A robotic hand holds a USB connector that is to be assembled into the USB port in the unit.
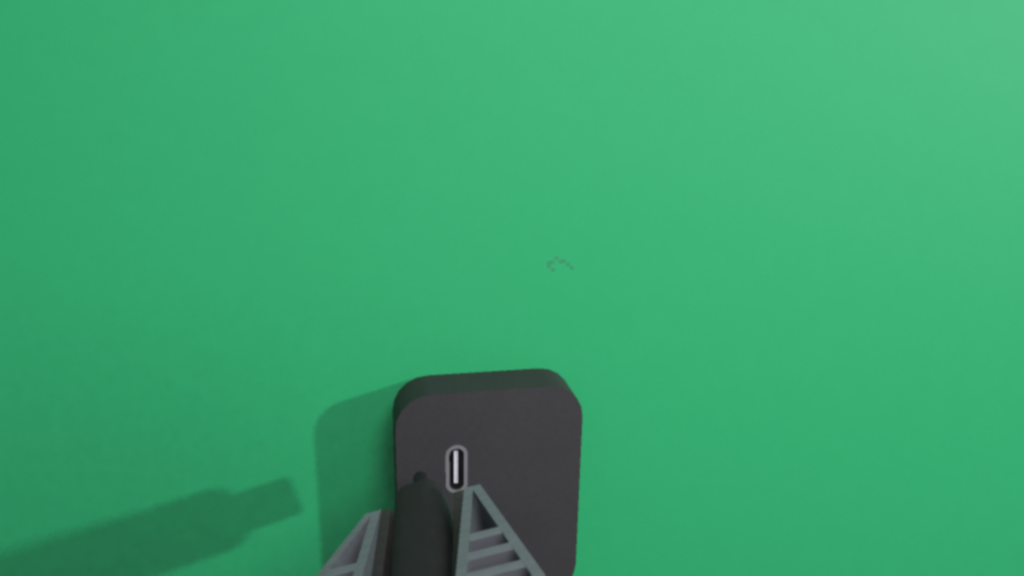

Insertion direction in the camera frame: [-0.20, -0.28, 0.94]
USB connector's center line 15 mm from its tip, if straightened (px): (434, 540)

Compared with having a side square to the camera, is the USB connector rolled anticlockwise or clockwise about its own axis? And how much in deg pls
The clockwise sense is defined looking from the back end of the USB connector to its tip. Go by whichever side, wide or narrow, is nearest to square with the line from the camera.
16 degrees anticlockwise
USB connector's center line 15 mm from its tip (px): (426, 541)

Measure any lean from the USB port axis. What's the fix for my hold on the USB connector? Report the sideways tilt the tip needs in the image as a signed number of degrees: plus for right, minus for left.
-5°

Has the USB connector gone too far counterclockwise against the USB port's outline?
Yes
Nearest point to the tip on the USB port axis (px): (460, 484)
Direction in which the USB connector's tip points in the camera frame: [-0.12, -0.29, 0.95]
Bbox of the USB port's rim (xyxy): [449, 448, 464, 489]
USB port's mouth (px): (456, 469)
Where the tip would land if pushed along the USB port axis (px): (422, 474)
